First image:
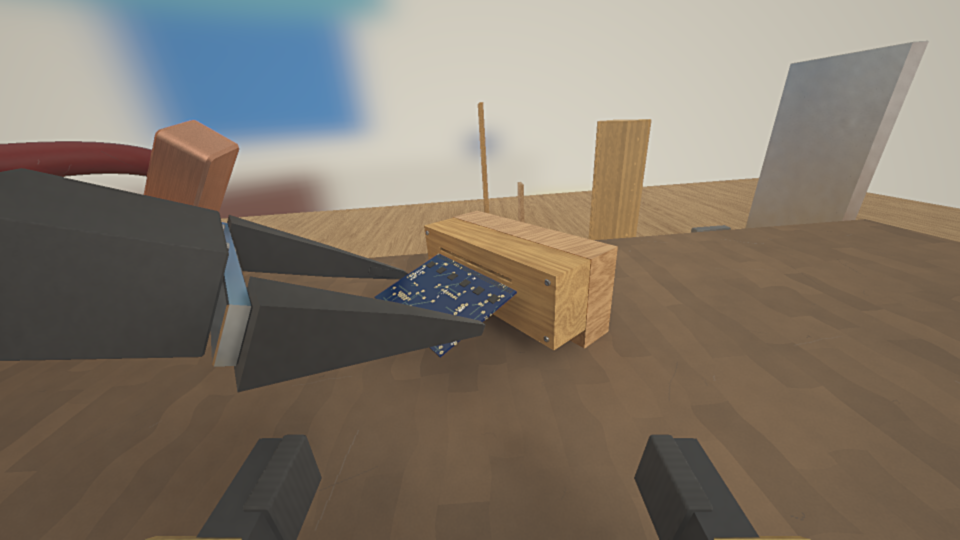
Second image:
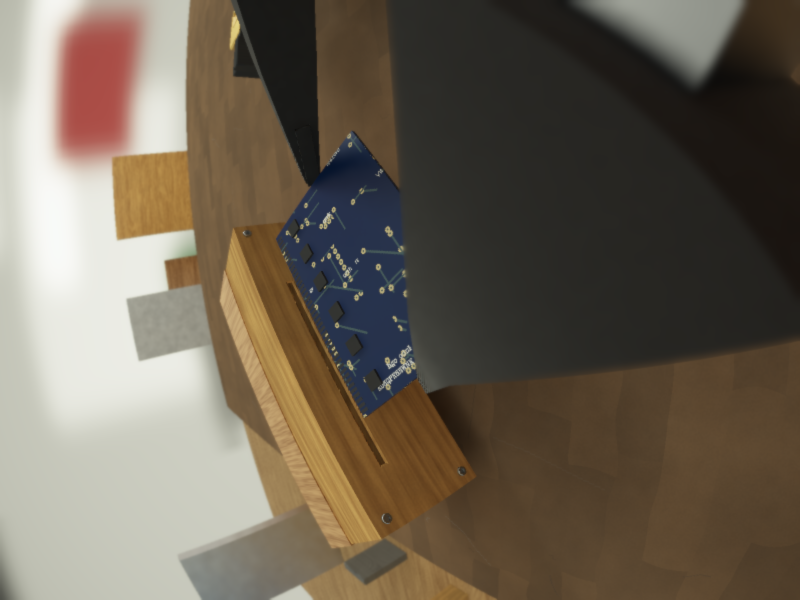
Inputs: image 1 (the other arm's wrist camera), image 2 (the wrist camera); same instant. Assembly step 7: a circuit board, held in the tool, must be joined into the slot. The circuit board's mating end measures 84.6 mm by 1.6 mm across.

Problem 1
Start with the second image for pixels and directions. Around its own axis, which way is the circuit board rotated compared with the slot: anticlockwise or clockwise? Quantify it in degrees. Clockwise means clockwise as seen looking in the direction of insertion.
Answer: Clockwise, 1°

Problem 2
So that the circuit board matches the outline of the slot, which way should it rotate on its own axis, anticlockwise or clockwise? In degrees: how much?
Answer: Anticlockwise, 1°

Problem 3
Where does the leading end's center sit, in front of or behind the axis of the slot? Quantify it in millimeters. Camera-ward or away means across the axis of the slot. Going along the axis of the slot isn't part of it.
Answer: Behind, 8.2 mm

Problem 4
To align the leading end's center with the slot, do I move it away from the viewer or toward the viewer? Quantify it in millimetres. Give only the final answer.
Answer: Toward, 8.2 mm

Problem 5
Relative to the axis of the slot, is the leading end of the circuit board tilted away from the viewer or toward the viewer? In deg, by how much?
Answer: Toward, 13°

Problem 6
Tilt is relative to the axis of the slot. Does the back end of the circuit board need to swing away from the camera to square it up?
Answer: No

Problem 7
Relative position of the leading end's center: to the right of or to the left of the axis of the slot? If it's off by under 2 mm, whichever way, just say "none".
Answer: Left

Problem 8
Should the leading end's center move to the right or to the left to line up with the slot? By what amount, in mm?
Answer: Right, 14.6 mm
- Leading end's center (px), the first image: [472, 270]
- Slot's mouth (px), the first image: [471, 263]
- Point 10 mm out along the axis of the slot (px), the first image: [460, 267]
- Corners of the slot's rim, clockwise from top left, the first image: [441, 248], [509, 279], [509, 282], [441, 250]
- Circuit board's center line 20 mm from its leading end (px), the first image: [450, 287]
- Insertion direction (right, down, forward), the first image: [0.78, -0.30, 0.54]
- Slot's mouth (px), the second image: [331, 366]
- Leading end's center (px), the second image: [314, 318]
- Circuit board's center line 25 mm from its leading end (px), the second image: [350, 276]
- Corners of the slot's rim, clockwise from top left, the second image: [288, 285], [293, 284], [384, 459], [379, 461]
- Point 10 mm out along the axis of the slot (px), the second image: [339, 354]
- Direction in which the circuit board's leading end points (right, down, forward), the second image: [-0.62, 0.62, 0.49]
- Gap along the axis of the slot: 10.6 mm
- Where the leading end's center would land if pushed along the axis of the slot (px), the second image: [307, 333]
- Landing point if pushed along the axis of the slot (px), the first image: [484, 265]

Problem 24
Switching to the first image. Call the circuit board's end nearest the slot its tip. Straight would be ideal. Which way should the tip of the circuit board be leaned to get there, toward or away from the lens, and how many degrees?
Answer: Away from the lens, 8°

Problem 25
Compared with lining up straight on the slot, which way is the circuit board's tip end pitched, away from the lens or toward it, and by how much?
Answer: Toward the lens, 8°

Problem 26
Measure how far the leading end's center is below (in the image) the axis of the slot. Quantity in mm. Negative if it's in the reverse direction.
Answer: +5.3
